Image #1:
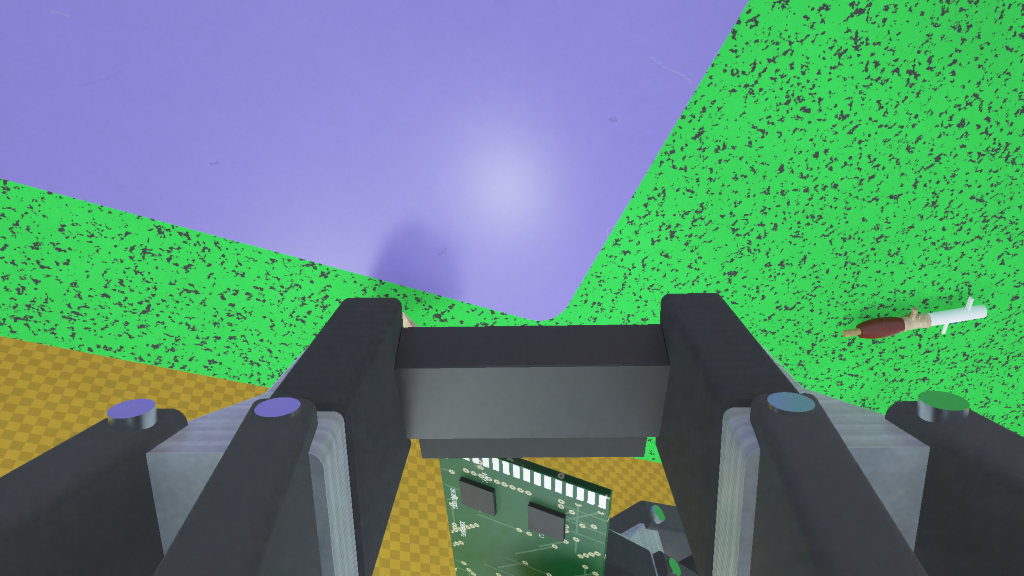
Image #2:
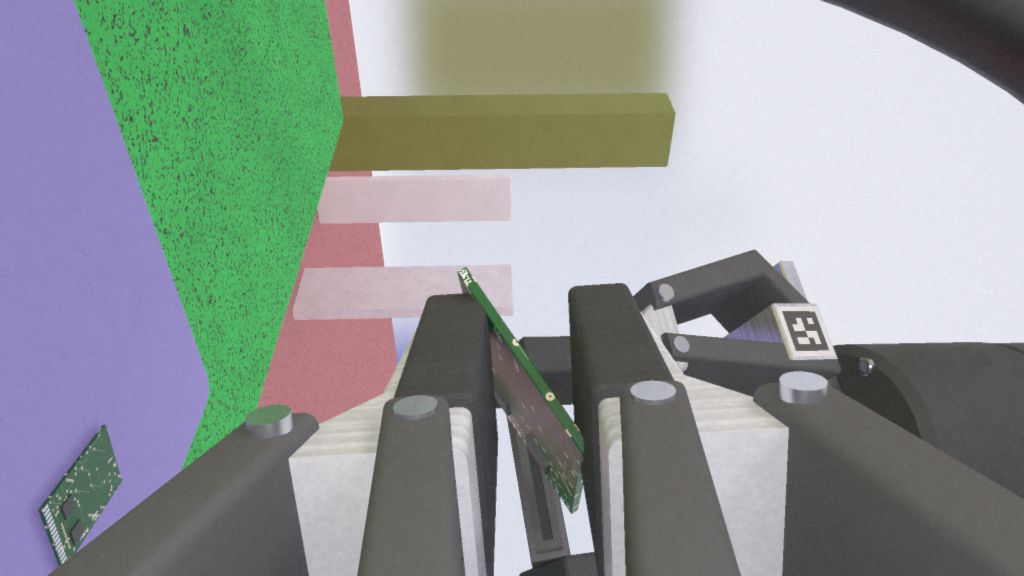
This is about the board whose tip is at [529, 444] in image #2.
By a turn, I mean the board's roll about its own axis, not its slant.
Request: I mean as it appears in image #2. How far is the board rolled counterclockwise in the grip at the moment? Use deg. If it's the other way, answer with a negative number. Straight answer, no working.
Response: 30

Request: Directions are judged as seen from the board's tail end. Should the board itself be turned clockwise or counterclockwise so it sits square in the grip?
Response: clockwise
